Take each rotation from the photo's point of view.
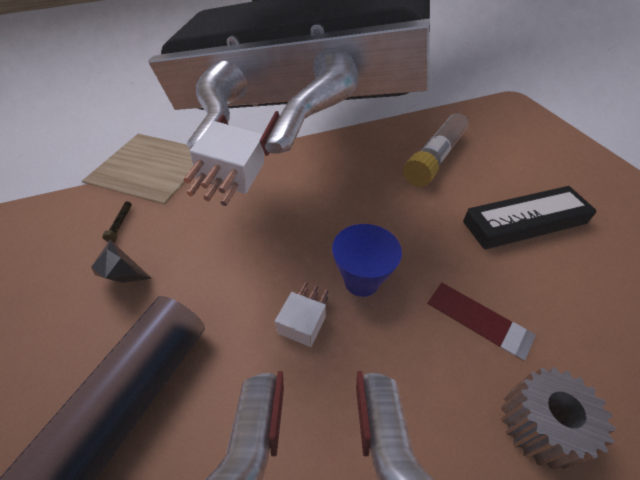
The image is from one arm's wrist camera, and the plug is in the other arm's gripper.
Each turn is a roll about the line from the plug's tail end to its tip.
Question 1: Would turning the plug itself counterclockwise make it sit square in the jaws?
Yes
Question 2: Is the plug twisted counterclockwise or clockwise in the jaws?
Clockwise
